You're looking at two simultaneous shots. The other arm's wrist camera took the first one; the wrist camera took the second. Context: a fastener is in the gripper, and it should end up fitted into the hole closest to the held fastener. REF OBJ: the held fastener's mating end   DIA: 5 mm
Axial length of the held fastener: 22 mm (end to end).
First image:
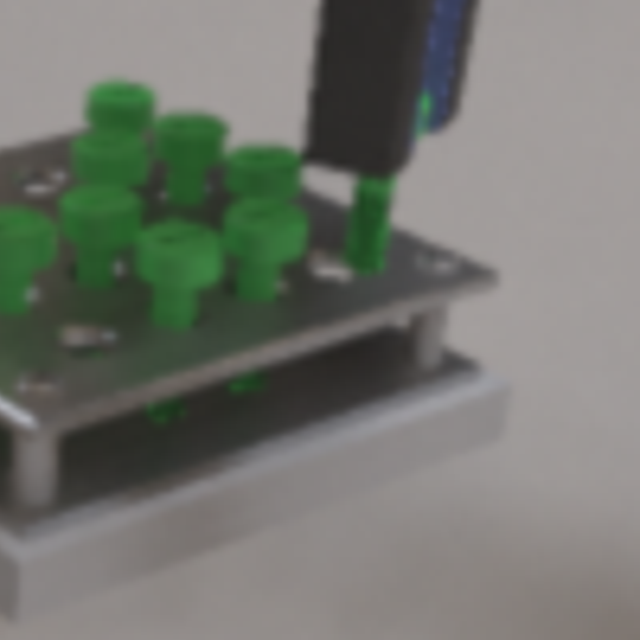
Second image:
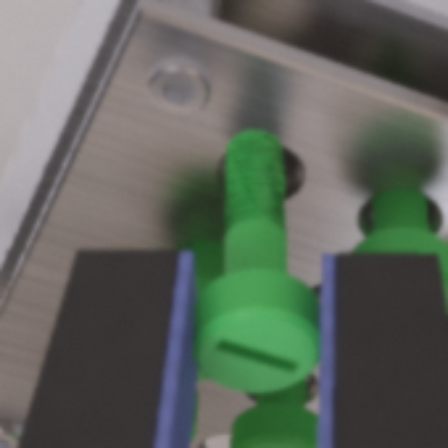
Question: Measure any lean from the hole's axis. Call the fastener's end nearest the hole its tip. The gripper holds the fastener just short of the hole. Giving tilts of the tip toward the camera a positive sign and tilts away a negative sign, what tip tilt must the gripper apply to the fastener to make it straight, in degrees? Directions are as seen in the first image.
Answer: +4°
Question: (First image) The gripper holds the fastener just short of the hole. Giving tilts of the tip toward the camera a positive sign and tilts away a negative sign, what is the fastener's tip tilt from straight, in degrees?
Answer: -4°
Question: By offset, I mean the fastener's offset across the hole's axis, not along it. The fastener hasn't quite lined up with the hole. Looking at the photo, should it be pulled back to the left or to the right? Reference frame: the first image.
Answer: It should be pulled back to the left.
